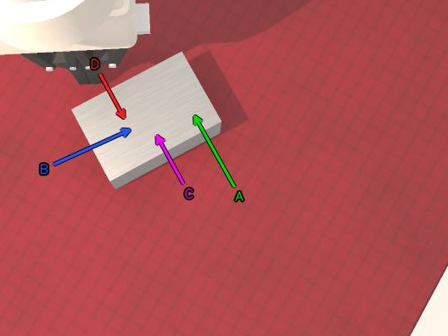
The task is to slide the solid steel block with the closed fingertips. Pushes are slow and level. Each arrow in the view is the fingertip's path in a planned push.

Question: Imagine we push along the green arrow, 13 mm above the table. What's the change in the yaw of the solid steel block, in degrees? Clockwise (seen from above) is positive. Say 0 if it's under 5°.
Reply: -23
